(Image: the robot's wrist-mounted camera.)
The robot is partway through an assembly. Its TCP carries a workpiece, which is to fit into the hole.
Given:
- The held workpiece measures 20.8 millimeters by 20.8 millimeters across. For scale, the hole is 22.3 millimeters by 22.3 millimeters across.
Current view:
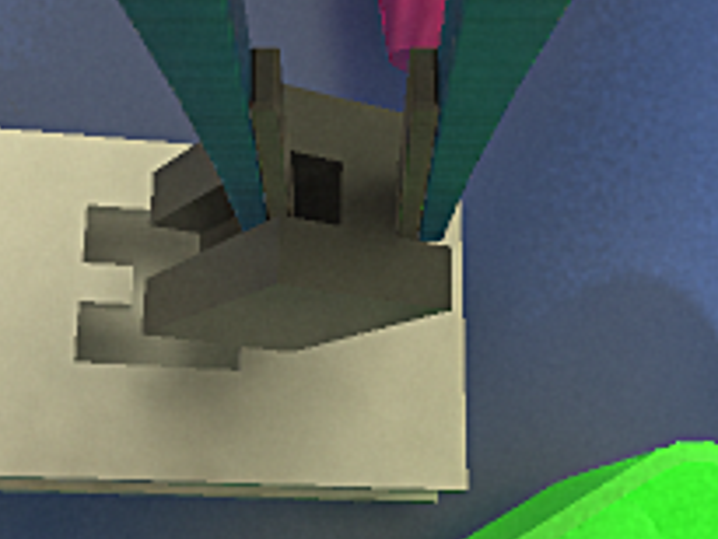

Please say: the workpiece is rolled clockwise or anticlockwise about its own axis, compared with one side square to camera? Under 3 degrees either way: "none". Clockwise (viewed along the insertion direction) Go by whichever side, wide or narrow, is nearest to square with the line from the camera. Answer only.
clockwise

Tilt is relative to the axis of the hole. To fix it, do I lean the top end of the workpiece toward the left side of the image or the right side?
Left side

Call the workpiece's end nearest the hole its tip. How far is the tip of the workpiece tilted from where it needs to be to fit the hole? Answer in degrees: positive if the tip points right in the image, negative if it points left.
-20°

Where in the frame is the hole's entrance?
(163, 286)

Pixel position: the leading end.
(223, 263)

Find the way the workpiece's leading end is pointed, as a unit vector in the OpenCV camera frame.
[-0.51, 0.21, 0.83]

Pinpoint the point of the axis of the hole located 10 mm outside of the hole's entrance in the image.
(167, 266)

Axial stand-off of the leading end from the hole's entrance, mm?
12.8 mm

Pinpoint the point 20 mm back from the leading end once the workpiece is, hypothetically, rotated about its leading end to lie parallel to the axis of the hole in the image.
(241, 213)

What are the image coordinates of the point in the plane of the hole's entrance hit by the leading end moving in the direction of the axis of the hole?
(214, 290)
